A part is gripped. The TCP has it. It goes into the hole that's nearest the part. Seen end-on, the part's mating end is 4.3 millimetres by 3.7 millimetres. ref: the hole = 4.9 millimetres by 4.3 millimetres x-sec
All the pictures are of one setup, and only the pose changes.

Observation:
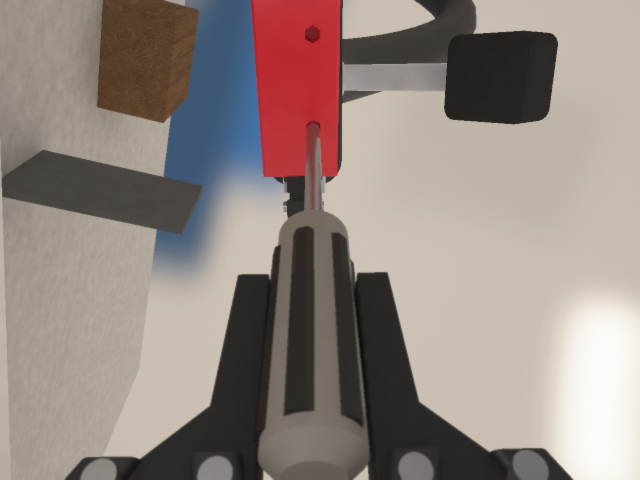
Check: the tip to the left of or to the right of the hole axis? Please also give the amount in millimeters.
0.0 mm
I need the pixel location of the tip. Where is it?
x=313, y=128
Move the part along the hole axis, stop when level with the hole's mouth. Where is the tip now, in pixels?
x=313, y=121
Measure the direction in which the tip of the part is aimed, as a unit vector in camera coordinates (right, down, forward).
[-0.01, -0.58, 0.81]

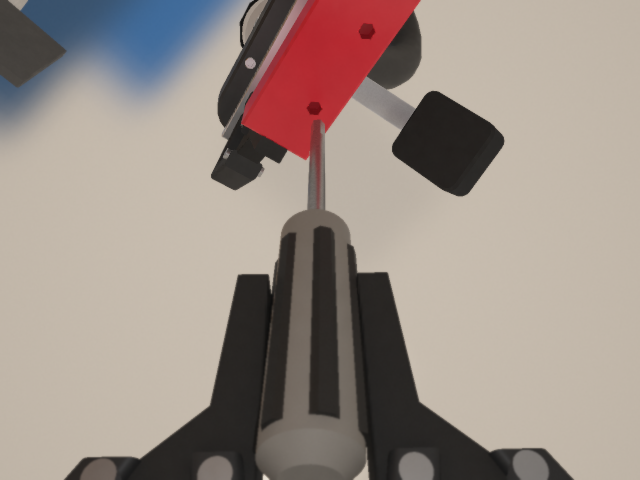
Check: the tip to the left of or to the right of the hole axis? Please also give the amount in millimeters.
1.0 mm right
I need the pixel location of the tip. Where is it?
x=317, y=125
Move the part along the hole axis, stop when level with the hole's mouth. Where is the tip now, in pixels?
x=317, y=111
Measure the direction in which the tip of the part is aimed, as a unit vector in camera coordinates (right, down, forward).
[0.01, -0.60, 0.80]

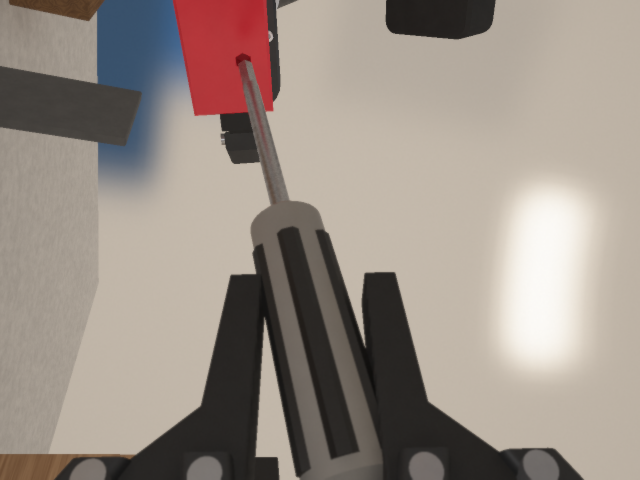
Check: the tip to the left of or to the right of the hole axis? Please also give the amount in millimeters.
0.5 mm right
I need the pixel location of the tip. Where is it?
x=245, y=66
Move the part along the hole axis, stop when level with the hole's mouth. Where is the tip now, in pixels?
x=244, y=47
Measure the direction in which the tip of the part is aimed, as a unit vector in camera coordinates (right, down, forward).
[-0.23, -0.77, 0.59]

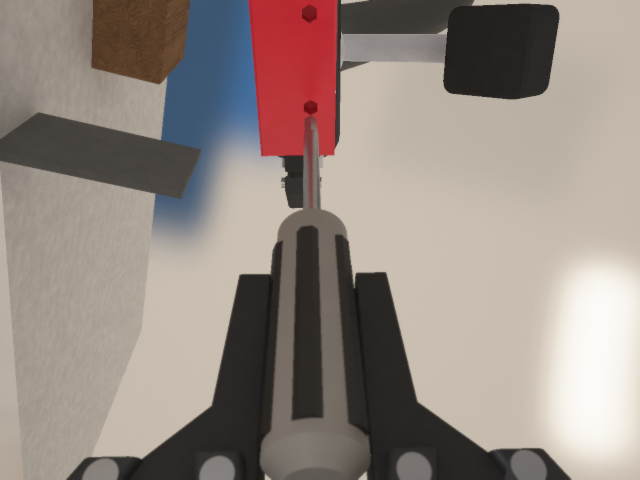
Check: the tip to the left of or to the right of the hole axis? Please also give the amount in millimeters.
0.0 mm
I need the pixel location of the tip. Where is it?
x=310, y=121
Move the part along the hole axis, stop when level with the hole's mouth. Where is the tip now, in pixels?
x=310, y=107
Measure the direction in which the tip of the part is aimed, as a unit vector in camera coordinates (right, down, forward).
[-0.02, -0.61, 0.79]

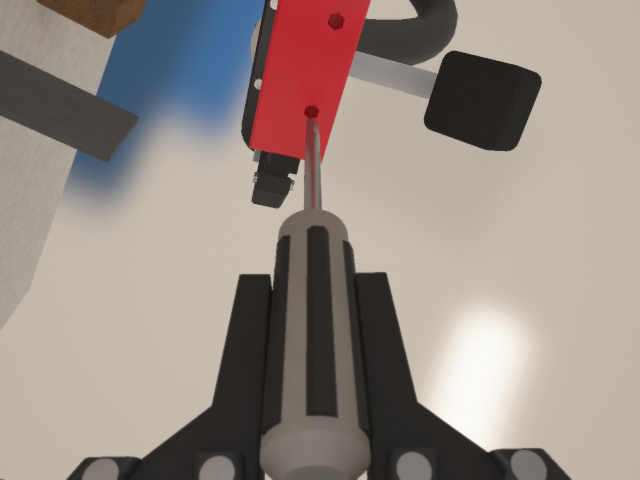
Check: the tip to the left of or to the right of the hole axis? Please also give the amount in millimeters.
0.1 mm right
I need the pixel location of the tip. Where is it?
x=312, y=123
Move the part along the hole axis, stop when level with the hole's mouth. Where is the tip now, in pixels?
x=311, y=112
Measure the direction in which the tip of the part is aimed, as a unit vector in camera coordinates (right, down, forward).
[-0.02, -0.60, 0.80]

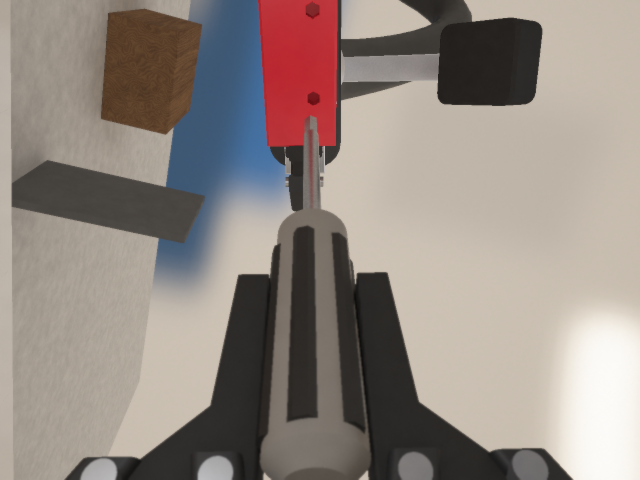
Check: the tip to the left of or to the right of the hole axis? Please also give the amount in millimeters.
1.0 mm left
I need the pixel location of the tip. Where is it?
x=310, y=121
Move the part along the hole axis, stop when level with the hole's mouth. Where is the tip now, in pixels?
x=310, y=97
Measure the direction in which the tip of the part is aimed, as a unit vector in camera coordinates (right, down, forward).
[-0.02, -0.61, 0.79]

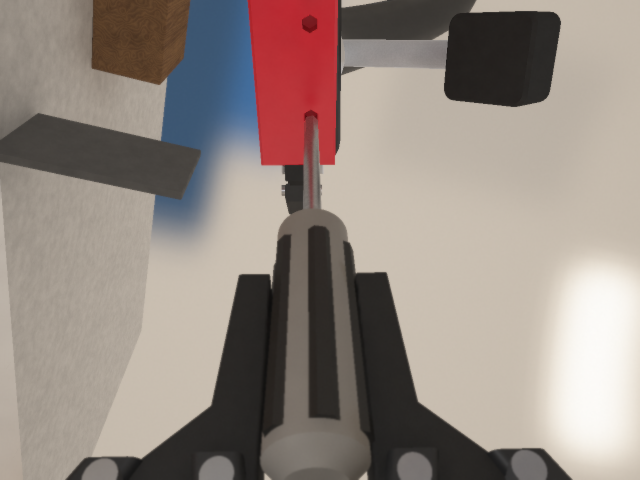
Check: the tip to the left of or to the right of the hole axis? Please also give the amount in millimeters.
0.0 mm
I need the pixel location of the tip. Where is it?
x=311, y=121
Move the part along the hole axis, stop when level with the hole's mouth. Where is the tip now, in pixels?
x=310, y=111
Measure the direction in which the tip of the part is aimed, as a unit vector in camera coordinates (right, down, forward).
[-0.02, -0.61, 0.79]

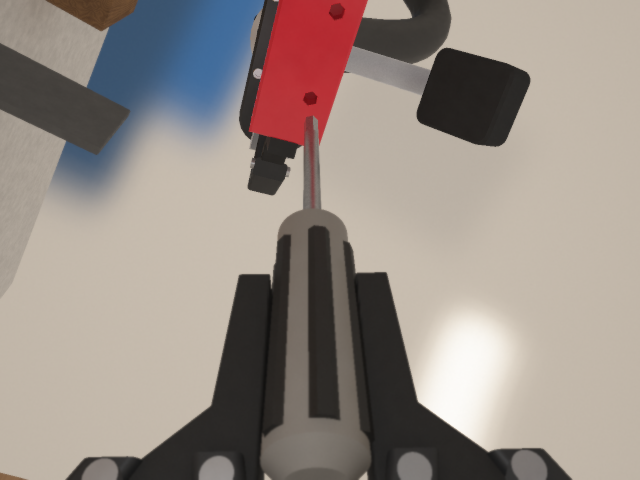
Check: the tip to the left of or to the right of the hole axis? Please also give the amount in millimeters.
0.1 mm right
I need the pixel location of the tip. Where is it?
x=311, y=121
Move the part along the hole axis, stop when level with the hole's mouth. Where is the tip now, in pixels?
x=310, y=98
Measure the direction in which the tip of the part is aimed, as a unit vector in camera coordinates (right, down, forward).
[-0.02, -0.61, 0.79]
